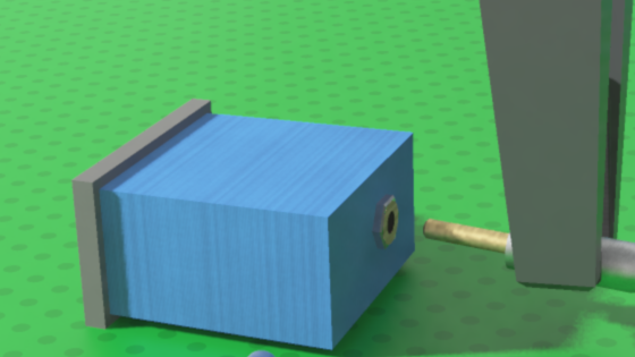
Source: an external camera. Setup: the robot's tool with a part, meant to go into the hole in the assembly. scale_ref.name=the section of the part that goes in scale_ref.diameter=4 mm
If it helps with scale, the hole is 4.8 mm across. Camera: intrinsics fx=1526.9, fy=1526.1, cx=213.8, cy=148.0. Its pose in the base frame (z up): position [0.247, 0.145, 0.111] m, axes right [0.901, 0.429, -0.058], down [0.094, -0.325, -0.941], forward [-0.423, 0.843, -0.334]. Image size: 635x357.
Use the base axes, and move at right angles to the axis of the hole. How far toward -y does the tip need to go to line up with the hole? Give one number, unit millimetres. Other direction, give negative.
-0.6

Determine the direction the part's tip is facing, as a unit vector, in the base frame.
[-1.00, 0.05, 0.05]

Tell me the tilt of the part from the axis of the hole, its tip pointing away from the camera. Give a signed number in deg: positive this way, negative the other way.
2

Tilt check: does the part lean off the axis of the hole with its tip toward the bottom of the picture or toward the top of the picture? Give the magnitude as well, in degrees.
4° up

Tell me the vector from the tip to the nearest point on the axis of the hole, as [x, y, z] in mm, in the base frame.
[0.0, 0.6, 0.0]

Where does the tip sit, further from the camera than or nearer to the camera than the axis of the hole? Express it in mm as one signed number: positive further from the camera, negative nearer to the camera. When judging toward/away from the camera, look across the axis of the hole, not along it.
-0.6

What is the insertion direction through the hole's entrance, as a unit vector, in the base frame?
[-1.00, 0.00, 0.00]

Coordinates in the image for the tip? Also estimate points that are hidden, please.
(425,228)

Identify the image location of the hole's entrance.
(390,222)

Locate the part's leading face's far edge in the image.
(427,228)

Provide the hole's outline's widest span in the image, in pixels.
24

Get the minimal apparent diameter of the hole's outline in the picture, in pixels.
7

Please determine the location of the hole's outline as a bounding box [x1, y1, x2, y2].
[386, 210, 394, 234]

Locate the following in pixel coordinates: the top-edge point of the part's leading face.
(426,221)

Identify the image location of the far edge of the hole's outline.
(394,223)

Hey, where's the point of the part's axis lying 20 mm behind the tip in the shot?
(522,246)

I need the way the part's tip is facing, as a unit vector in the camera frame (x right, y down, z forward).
[-0.88, -0.16, 0.45]

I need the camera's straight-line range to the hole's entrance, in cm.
31.0 cm

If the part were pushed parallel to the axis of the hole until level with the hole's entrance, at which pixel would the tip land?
(389,223)

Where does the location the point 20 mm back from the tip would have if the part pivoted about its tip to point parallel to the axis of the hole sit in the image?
(524,240)
